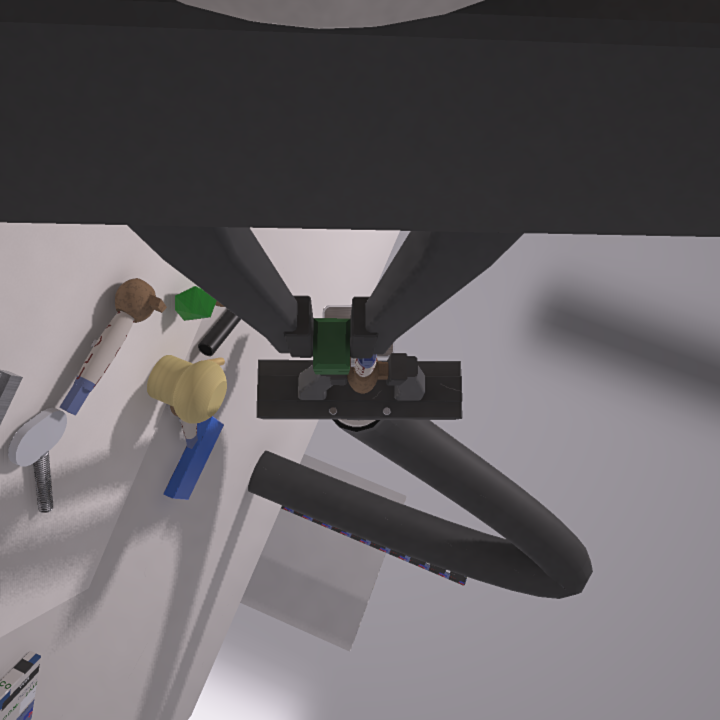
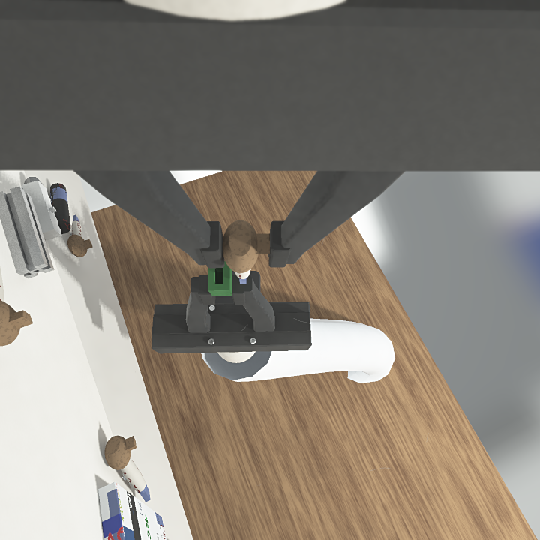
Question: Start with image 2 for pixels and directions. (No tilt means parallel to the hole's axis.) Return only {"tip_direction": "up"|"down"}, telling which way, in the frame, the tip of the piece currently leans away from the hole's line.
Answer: {"tip_direction": "down"}

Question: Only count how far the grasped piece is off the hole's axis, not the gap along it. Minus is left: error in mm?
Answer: 13 mm
